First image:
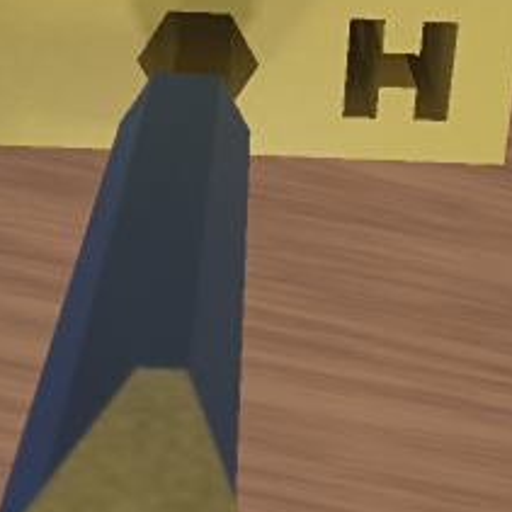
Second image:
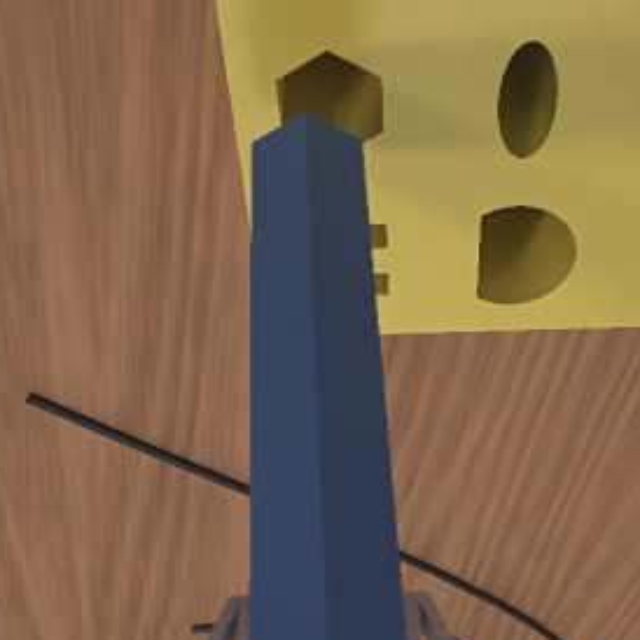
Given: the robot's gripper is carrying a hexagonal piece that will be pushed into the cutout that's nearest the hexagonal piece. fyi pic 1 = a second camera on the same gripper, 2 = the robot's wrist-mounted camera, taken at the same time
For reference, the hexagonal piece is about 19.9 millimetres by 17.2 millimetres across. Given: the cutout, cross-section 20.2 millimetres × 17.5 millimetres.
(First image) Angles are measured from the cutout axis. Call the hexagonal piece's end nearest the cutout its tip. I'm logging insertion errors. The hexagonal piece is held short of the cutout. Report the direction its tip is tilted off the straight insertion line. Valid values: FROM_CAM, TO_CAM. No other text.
FROM_CAM
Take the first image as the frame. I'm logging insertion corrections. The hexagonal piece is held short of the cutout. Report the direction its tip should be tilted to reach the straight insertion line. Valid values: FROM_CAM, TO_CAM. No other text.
TO_CAM
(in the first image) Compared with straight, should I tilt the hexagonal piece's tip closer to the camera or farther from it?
Closer to the camera.
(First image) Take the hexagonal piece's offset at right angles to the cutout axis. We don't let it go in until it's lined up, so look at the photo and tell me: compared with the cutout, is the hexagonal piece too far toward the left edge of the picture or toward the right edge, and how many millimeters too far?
Toward the left edge, 1 mm
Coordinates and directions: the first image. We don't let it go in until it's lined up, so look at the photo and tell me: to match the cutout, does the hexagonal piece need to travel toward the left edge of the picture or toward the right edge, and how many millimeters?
Toward the right edge, 1 mm
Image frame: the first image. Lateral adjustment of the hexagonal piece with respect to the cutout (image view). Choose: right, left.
Right
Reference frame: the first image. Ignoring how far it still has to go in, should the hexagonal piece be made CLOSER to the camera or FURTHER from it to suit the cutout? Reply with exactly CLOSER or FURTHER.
CLOSER
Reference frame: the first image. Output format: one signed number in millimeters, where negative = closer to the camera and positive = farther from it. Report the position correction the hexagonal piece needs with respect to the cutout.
-3
